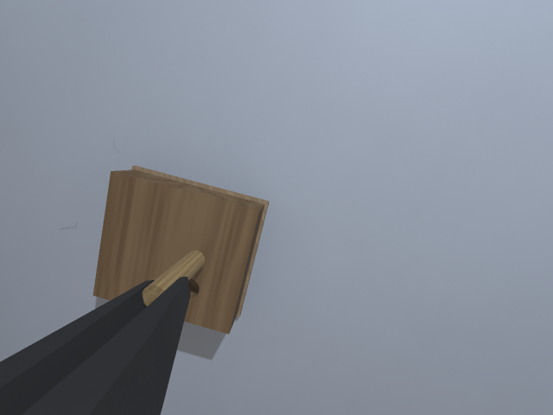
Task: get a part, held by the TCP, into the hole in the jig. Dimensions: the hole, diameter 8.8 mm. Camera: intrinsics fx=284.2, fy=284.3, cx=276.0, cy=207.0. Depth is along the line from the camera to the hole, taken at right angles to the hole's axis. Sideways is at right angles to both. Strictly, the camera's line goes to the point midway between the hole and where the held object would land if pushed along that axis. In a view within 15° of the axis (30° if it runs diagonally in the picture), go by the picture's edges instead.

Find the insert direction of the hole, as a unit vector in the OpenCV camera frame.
[0.08, -0.17, 0.98]
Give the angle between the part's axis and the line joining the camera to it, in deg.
30°
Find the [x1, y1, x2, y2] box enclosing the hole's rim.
[179, 278, 199, 297]
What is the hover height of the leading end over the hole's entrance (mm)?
2.8 mm
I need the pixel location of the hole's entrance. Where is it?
(189, 288)
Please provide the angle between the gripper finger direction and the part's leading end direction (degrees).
8°
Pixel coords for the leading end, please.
(195, 259)
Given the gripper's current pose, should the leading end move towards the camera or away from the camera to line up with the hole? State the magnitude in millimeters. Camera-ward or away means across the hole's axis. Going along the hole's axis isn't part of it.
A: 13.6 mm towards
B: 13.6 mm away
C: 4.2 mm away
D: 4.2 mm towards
B
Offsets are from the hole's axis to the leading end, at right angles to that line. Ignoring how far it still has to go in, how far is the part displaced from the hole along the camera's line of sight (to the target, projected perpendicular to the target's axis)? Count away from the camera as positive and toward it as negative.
-13.6 mm
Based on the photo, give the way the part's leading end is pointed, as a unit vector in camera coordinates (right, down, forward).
[0.11, -0.18, 0.98]
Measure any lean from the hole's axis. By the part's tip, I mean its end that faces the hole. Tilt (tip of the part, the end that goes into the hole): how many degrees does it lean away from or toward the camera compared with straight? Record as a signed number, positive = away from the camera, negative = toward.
-2°
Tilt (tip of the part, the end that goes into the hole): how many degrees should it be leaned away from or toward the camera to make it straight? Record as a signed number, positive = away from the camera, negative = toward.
2°
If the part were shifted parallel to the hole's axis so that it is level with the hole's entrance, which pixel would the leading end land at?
(198, 257)
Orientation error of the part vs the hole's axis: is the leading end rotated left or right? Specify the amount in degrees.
Right, 1°
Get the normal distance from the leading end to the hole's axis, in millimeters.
15.0 mm
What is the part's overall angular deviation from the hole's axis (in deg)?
2°
